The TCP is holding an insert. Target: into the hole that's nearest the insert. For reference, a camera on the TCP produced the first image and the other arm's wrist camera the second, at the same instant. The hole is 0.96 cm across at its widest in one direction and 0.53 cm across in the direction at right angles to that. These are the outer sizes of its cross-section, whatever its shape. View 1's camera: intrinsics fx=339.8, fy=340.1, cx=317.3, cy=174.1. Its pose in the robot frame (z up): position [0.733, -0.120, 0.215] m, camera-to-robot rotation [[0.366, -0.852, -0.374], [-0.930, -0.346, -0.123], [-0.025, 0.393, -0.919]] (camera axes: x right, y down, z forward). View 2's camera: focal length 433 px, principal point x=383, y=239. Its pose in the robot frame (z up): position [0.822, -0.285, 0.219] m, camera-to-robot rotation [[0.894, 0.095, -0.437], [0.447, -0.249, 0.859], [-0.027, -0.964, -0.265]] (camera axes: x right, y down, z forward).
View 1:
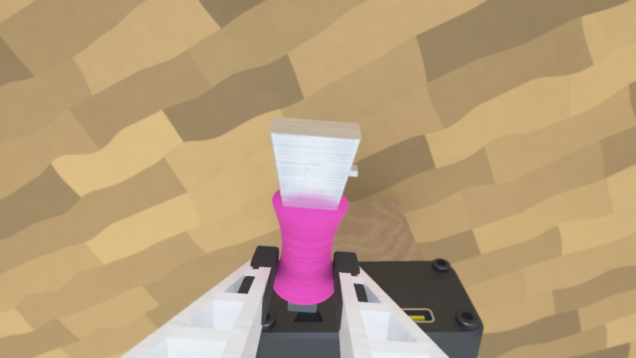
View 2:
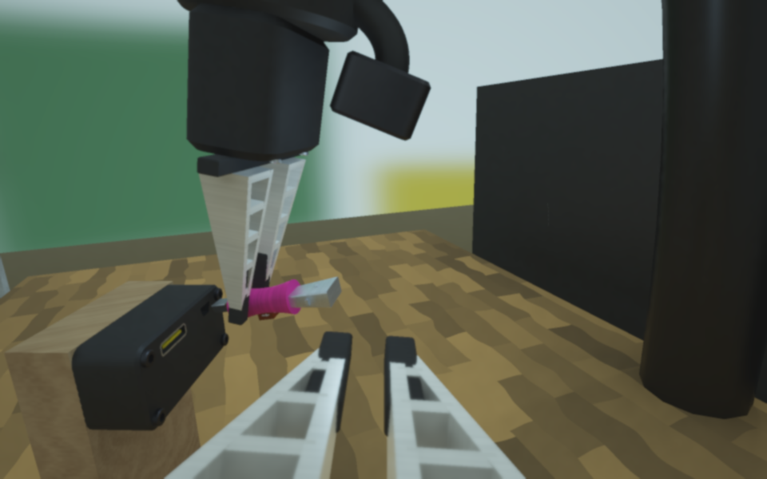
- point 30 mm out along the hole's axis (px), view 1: x=304, y=239
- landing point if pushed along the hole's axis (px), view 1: x=303, y=317
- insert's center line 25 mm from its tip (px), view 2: x=261, y=300
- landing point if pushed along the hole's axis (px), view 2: x=206, y=306
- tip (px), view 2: x=217, y=306
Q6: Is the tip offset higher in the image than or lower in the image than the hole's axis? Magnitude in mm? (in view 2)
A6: higher, 1 mm
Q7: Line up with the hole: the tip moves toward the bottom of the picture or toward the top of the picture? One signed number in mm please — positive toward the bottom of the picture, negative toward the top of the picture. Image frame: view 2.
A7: 1
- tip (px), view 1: x=302, y=305
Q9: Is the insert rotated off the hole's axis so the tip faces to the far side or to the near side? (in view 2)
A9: far side
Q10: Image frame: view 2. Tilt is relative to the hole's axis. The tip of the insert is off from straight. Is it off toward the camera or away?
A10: away
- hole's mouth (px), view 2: x=205, y=309
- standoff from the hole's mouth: 5 mm
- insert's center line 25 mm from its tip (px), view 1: x=306, y=250
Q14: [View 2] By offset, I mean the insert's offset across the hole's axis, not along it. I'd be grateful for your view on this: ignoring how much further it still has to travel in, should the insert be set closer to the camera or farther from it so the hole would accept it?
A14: closer
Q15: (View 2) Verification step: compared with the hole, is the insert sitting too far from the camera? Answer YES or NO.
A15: YES
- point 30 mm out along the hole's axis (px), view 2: x=264, y=309
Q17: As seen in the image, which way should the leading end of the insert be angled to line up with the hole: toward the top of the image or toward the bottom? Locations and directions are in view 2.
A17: top
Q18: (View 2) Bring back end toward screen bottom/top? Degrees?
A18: Toward screen bottom, 6°
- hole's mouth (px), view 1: x=308, y=315
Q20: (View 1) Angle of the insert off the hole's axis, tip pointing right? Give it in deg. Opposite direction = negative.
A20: -5
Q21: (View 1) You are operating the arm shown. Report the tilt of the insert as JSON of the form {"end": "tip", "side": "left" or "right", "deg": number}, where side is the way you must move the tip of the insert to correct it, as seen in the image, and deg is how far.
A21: {"end": "tip", "side": "right", "deg": 5}
